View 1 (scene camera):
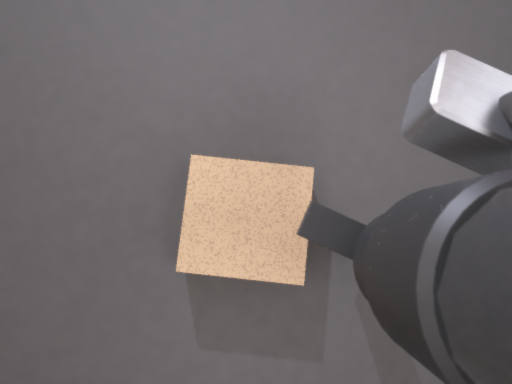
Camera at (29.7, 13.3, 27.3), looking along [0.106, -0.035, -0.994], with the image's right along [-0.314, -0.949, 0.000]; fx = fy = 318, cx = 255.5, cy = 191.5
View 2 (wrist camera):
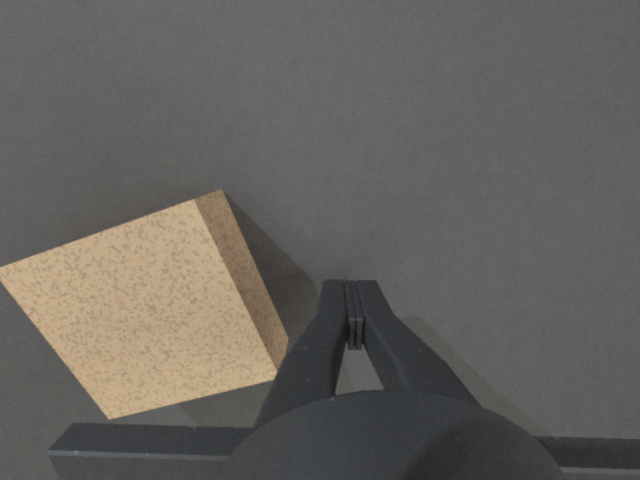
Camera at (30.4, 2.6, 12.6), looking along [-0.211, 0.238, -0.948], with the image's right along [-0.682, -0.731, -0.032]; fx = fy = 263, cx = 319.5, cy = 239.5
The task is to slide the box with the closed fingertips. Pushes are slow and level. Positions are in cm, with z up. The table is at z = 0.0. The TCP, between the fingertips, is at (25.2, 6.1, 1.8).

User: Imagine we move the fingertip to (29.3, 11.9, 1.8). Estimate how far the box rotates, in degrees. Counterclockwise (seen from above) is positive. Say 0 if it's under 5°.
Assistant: 0

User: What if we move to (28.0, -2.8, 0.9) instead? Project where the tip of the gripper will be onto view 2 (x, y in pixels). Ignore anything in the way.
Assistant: (471, 101)

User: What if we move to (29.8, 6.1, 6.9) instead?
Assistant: (239, 274)

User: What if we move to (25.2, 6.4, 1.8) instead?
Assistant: (344, 297)
